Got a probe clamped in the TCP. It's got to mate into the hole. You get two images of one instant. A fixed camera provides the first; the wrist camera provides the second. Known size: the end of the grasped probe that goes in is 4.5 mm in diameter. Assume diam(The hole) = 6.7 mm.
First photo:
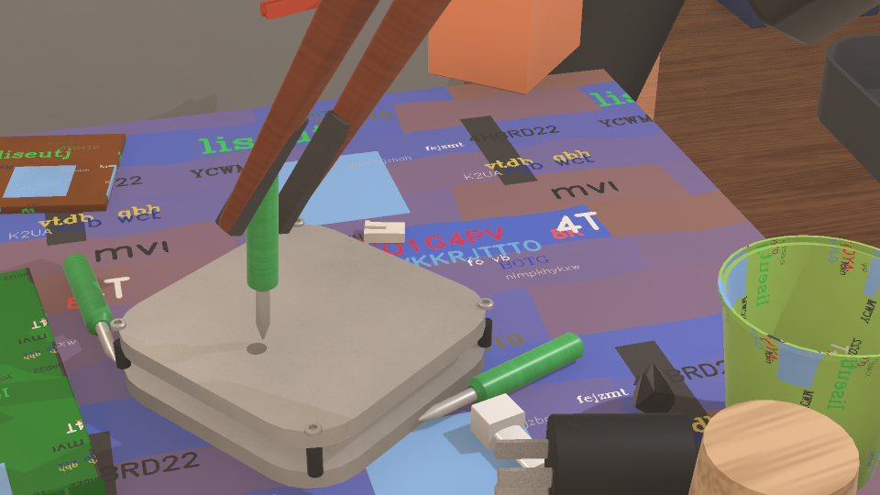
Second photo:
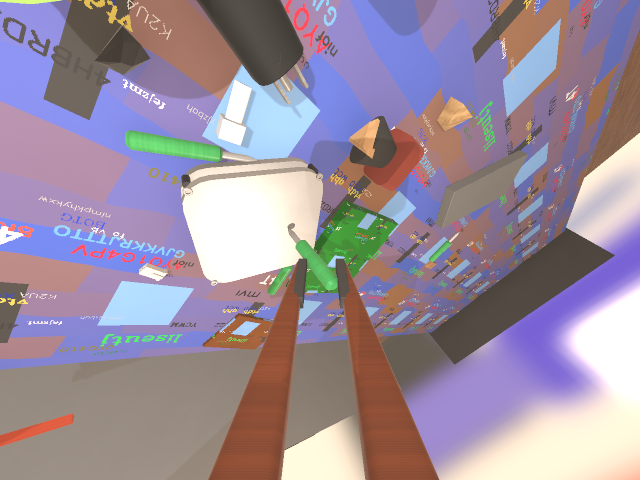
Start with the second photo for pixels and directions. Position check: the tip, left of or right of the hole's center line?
left

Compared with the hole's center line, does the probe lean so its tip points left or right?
left

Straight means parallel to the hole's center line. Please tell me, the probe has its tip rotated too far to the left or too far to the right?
Too far to the left.

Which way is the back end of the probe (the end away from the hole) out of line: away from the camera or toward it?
Toward it

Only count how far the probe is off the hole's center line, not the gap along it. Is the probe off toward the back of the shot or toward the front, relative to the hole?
Toward the front

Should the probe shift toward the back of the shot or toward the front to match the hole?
Toward the back
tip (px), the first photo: (263, 338)
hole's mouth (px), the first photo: (256, 348)
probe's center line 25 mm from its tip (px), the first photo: (262, 281)
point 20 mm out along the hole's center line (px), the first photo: (252, 297)
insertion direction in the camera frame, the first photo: [-0.01, 0.85, 0.52]
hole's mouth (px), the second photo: (291, 226)
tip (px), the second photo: (288, 228)
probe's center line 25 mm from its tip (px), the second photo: (301, 245)
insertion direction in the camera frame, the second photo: [-0.43, -0.65, 0.62]
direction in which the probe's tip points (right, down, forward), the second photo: [-0.50, -0.53, 0.68]
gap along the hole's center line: 1.8 mm
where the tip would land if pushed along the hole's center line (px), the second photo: (287, 227)
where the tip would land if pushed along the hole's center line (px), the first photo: (263, 343)

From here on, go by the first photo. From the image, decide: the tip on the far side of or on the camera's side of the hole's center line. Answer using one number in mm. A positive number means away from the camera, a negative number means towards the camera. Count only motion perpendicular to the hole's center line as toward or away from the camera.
2.7

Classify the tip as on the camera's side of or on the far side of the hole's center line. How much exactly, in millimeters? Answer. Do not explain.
2.7 mm to the far side
